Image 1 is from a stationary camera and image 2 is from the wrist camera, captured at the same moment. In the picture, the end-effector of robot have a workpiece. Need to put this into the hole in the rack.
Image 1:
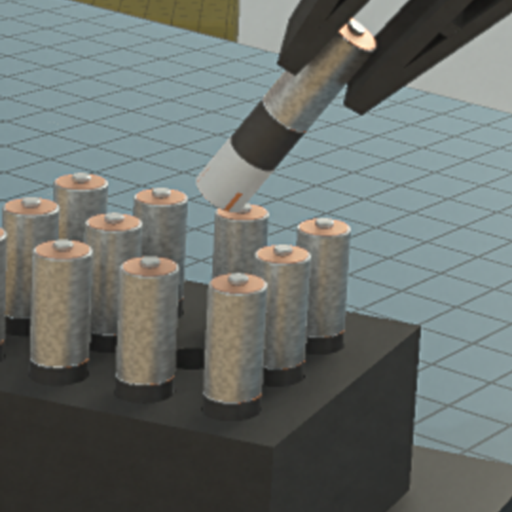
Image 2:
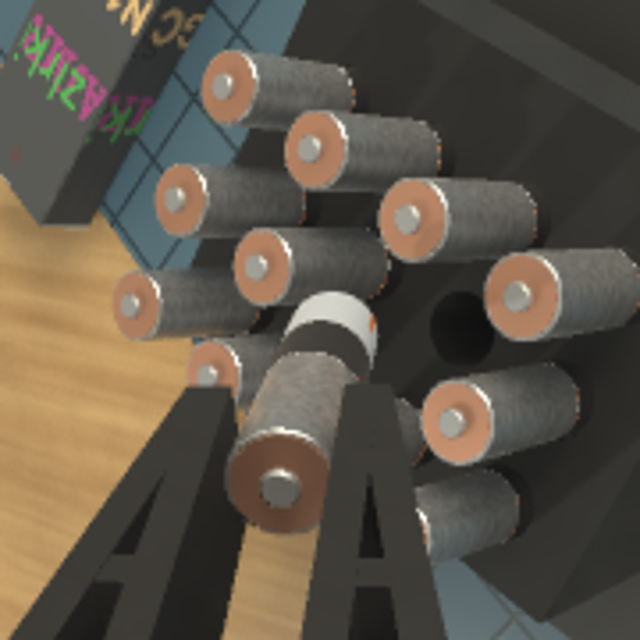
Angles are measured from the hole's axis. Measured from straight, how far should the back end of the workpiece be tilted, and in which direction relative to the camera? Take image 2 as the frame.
30°, away from the camera
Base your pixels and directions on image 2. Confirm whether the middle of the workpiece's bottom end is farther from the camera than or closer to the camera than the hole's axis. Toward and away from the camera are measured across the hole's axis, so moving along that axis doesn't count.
closer
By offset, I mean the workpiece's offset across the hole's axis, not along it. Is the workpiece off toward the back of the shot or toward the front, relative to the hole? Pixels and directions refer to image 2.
Toward the front
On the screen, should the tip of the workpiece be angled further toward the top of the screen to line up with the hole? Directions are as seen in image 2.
No
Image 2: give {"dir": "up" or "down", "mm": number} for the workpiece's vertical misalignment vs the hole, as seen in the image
{"dir": "up", "mm": 1.3}
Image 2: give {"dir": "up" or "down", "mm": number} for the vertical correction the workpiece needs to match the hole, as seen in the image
{"dir": "down", "mm": 1.3}
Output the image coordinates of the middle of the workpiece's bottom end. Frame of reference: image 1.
[218, 194]
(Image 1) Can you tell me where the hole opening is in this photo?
[192, 358]
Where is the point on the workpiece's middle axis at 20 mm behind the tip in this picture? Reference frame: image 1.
[279, 121]
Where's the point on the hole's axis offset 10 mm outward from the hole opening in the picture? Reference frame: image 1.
[194, 311]
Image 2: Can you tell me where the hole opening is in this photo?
[462, 328]
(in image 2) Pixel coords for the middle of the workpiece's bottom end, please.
[334, 333]
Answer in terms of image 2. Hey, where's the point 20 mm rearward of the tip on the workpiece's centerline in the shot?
[313, 391]
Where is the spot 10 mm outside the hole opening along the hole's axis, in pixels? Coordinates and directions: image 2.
[421, 333]
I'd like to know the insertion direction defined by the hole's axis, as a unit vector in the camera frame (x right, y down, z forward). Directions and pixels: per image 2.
[0.56, 0.09, 0.82]
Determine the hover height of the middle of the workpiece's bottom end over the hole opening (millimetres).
33.5
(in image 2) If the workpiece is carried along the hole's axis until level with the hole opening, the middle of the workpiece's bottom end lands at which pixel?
[483, 316]
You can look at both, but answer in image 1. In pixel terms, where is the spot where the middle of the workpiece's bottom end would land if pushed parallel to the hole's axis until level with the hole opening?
[210, 354]
